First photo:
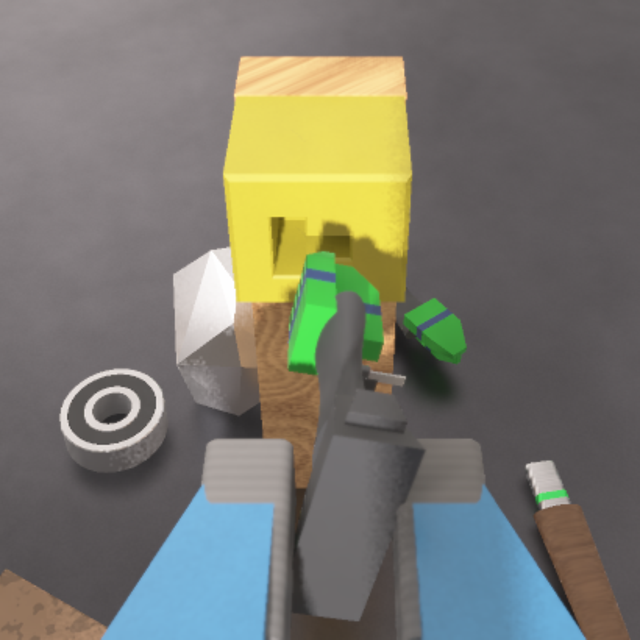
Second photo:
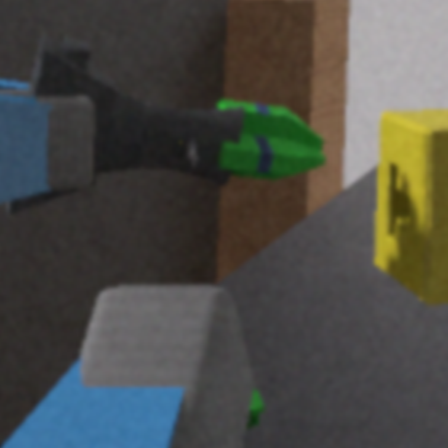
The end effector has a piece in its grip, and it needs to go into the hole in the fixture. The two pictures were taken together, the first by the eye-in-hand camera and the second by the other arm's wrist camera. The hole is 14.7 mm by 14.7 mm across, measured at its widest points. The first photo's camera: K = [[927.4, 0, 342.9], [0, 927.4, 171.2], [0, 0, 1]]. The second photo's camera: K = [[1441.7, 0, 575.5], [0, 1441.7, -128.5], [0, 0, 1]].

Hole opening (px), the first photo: (311, 248)
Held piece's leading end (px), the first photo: (335, 267)
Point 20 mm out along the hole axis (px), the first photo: (308, 326)
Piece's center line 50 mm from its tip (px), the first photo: (345, 506)
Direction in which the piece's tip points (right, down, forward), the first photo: [-0.03, -0.49, 0.87]
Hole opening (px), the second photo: (397, 205)
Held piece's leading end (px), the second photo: (322, 156)
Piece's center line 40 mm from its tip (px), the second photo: (107, 132)
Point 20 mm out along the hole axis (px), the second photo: (297, 210)
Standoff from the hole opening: 17 mm
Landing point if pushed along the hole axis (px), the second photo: (406, 153)
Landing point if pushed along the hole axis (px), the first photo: (336, 204)
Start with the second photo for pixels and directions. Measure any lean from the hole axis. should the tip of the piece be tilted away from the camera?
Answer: no
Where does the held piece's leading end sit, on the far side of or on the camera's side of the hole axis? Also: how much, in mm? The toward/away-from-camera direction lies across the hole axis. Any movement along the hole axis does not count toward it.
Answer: Camera's side, 7 mm
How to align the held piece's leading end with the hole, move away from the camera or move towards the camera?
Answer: Away
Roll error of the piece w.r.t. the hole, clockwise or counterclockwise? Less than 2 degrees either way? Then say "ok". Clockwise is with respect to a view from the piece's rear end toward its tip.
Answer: Clockwise
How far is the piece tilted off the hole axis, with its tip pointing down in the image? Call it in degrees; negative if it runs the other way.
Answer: 7.8
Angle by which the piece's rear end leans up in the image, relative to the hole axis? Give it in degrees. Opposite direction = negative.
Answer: 7.8
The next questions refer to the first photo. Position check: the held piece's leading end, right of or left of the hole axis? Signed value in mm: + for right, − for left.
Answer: 4
